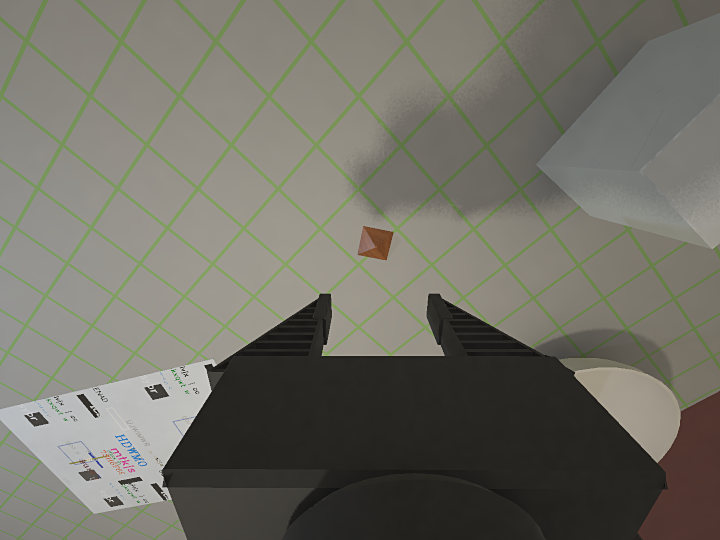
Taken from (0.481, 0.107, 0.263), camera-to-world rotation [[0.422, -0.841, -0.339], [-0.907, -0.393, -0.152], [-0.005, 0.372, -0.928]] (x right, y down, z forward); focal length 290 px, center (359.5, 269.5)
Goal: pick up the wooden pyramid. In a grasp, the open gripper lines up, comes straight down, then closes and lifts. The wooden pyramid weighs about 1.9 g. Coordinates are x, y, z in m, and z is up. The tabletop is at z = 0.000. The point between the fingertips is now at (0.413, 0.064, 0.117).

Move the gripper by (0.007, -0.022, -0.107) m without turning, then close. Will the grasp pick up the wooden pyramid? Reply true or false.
false
